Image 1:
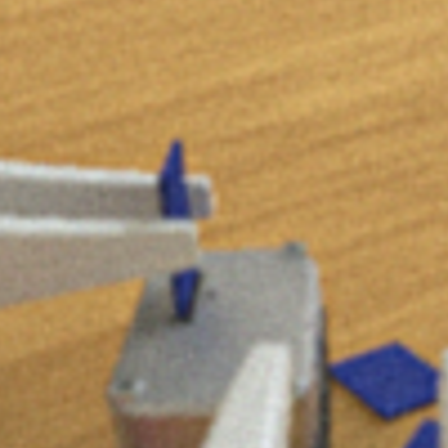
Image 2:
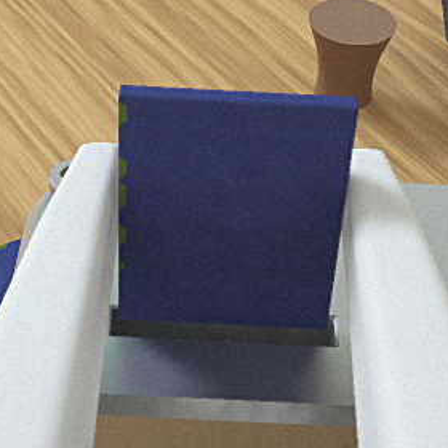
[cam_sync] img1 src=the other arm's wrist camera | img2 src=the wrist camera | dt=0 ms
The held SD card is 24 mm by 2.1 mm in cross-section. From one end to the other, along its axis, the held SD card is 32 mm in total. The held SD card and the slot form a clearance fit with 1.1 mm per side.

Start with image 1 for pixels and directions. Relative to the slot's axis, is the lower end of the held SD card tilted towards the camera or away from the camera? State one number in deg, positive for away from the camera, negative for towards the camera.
0
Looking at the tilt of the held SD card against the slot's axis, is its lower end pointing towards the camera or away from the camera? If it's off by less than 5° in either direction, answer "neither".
neither
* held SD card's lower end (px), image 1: (187, 291)
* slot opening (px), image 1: (187, 296)
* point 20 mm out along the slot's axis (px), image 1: (176, 214)
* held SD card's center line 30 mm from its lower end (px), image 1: (170, 166)
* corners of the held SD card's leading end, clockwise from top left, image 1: (189, 269), (197, 268), (184, 316), (175, 317)
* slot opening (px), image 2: (222, 325)
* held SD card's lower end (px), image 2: (222, 318)
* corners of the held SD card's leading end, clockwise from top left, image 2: (119, 307), (325, 317), (326, 330), (118, 320)
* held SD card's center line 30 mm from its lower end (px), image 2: (237, 111)
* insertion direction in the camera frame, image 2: [-0.05, 0.82, 0.57]
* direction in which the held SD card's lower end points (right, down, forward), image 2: [-0.05, 0.82, 0.57]
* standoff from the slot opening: 0.0011 m
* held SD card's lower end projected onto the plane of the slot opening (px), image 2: (222, 325)
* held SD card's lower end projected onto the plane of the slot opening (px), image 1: (187, 296)
